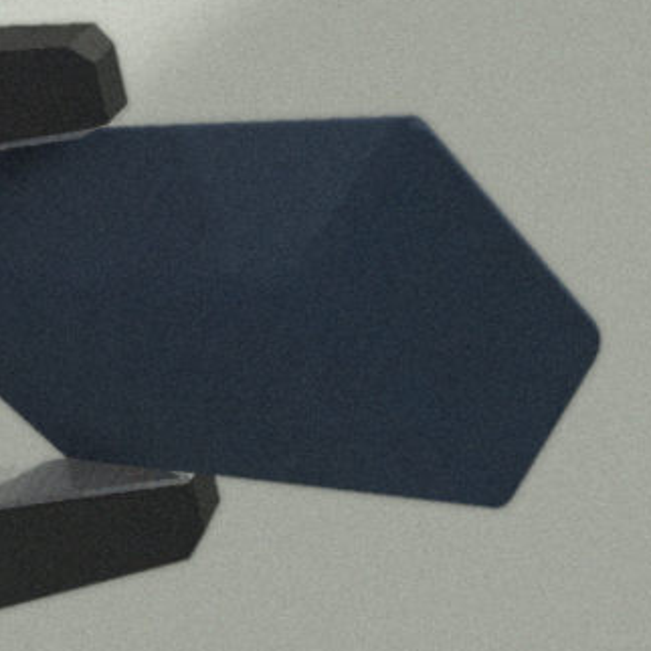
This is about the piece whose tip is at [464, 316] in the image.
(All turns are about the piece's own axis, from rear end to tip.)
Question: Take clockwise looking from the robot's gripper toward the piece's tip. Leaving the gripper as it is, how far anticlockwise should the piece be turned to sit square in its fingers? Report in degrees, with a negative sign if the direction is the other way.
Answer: 31
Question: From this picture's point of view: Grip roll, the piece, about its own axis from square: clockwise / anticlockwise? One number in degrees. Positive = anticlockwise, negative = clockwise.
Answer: 31
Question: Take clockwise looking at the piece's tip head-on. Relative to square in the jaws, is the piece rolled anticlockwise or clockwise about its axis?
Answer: anticlockwise
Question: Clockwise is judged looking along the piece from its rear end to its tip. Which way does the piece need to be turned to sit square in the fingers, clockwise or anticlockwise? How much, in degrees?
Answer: anticlockwise, 31°
